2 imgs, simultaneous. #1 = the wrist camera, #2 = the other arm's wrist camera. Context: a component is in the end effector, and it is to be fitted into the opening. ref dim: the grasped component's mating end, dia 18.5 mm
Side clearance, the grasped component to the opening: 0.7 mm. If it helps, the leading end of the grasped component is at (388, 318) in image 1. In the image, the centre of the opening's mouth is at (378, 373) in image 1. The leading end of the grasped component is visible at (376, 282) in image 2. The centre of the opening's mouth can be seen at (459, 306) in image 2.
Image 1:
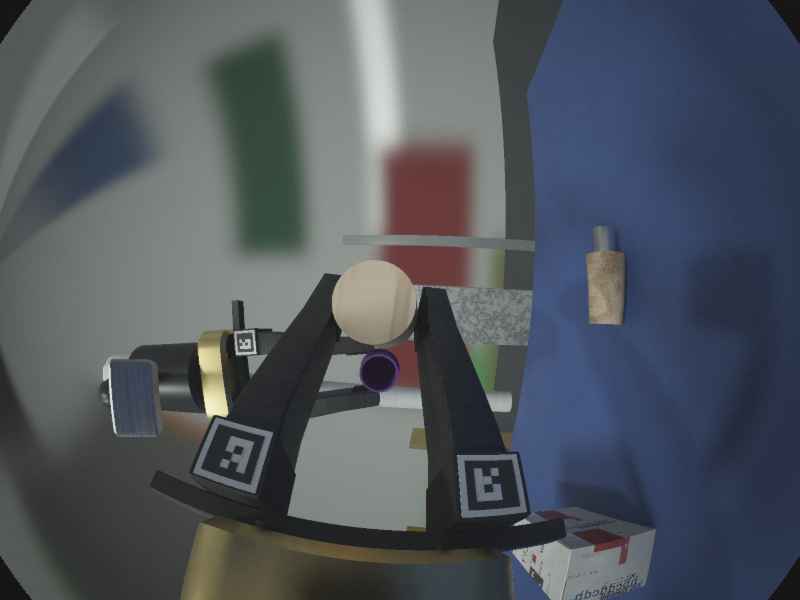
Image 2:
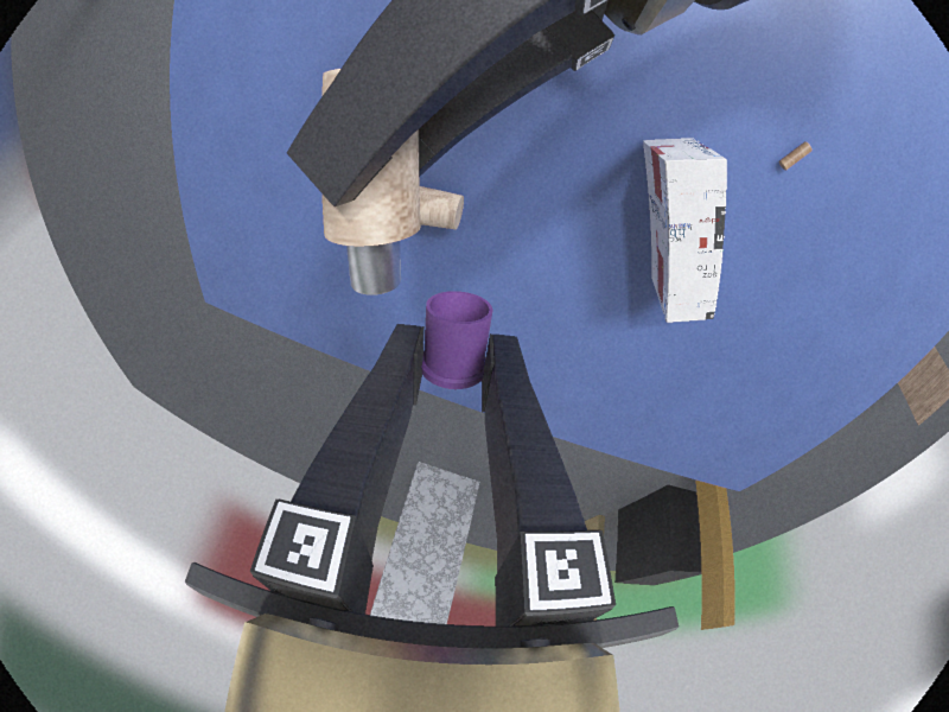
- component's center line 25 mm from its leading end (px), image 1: (384, 314)
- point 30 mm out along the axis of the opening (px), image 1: (377, 382)
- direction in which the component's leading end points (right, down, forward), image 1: [0.03, 0.13, 0.99]
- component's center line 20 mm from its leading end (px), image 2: (372, 230)
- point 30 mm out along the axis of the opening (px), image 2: (469, 219)
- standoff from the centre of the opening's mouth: 2 mm
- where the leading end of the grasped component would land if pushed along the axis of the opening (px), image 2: (376, 286)
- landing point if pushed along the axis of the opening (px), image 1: (388, 318)

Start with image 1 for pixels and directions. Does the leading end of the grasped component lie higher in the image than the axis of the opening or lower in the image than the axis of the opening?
higher

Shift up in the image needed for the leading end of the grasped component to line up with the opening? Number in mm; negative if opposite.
-32

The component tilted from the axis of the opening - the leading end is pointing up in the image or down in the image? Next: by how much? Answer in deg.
1.9 degrees down

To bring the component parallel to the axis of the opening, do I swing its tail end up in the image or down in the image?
down

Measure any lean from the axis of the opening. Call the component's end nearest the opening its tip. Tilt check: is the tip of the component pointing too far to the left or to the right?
right

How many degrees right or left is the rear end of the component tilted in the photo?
3.9° left.

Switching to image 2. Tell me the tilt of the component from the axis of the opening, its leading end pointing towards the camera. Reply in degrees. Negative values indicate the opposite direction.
-3.3

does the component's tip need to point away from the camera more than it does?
no
